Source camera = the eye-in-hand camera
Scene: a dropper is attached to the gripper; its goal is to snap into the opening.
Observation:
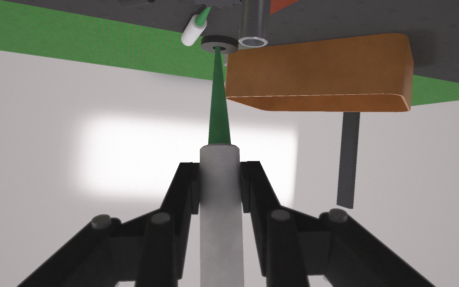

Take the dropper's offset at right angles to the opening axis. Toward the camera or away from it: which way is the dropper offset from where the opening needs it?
Toward

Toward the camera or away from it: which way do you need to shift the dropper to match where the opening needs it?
Away

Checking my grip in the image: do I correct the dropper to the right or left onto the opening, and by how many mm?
Right, 15.6 mm

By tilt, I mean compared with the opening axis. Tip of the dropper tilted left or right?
Left

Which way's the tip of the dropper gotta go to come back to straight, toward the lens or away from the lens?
Toward

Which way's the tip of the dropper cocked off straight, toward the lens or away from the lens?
Away

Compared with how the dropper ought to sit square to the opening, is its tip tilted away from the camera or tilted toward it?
Away from the camera
